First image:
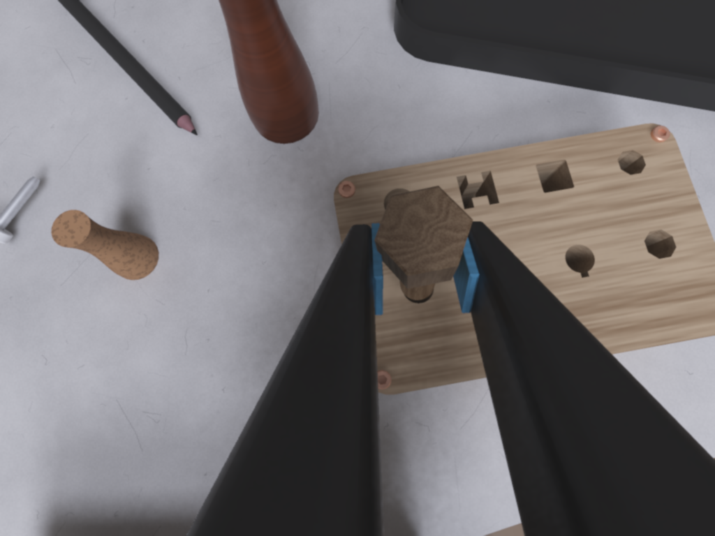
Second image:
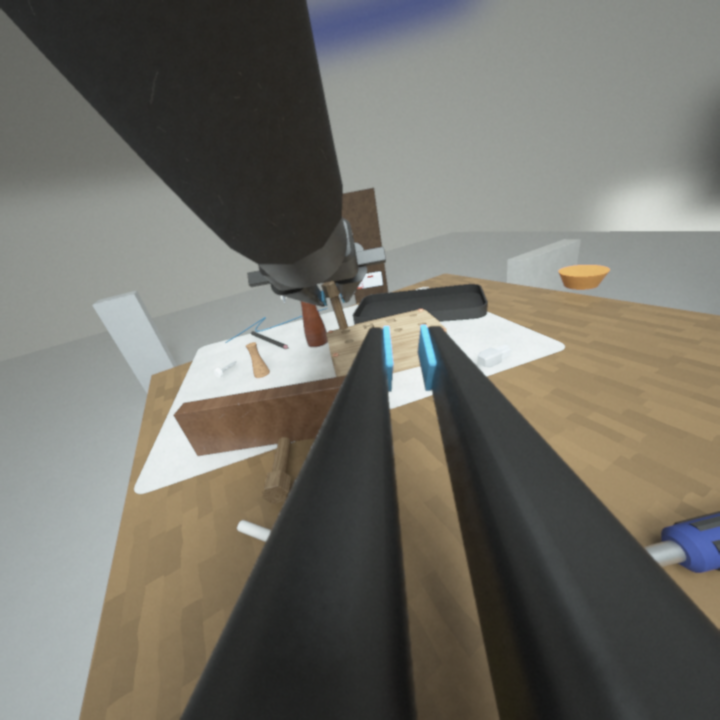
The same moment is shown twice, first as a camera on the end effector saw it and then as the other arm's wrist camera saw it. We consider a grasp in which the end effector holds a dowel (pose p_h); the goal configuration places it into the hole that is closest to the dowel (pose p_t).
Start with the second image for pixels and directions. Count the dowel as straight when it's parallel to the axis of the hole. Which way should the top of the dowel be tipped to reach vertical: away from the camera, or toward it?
toward

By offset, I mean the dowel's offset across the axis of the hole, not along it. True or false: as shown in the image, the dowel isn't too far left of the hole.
False

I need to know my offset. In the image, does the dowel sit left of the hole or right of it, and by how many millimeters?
Left of it, 2.5 mm

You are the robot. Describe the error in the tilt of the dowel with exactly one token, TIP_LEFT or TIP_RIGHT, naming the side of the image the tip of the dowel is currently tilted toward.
TIP_RIGHT

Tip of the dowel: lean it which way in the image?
Left

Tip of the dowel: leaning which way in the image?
Right

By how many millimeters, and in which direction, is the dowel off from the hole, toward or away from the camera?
1.2 mm toward the camera
